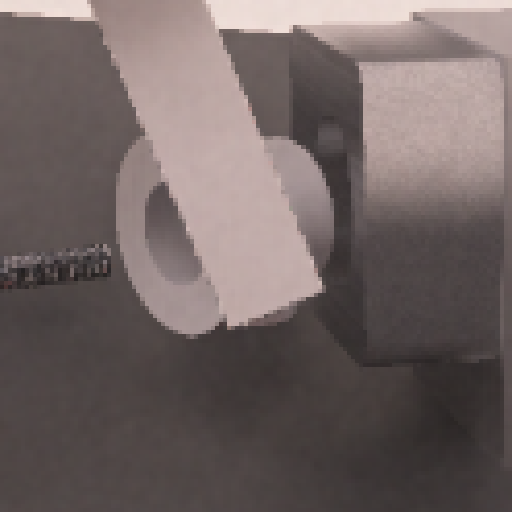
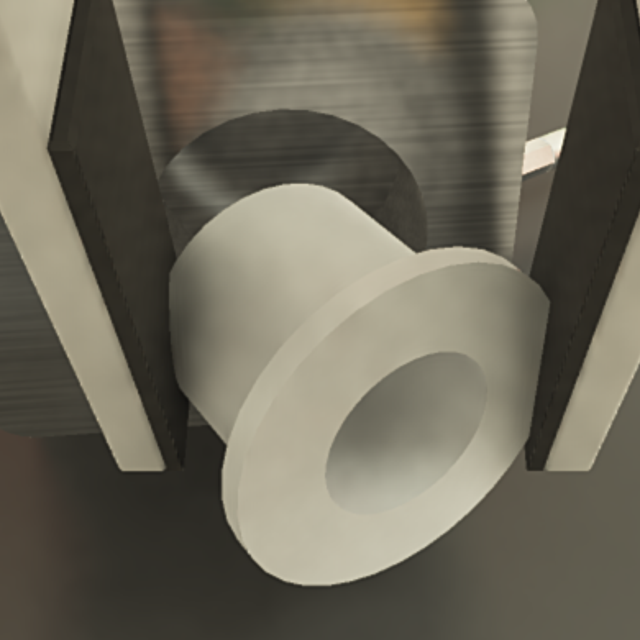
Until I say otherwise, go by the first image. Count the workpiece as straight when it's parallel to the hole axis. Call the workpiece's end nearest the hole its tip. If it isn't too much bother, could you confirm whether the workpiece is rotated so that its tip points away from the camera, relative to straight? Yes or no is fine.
Yes
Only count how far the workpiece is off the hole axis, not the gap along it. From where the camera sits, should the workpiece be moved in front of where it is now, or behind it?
in front
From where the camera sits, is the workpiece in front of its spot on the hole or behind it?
behind
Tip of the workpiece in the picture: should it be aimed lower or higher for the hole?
lower
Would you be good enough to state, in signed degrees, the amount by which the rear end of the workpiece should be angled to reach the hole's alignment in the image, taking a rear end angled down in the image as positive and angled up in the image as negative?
-7°
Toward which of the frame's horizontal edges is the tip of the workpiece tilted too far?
Toward the top edge
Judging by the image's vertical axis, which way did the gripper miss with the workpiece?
Down
